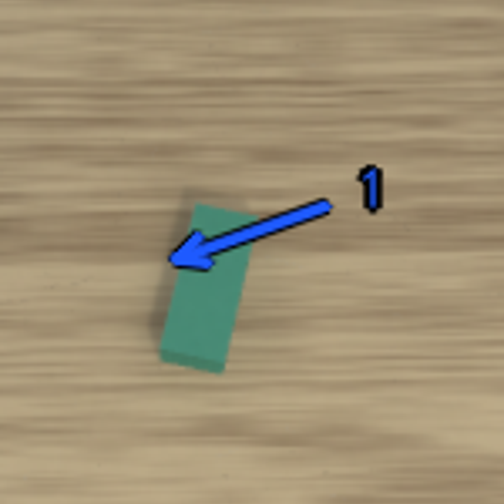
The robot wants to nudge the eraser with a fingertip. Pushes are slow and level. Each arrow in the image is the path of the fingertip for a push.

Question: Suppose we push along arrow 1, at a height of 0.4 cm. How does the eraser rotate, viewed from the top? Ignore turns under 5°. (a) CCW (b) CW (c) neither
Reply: a
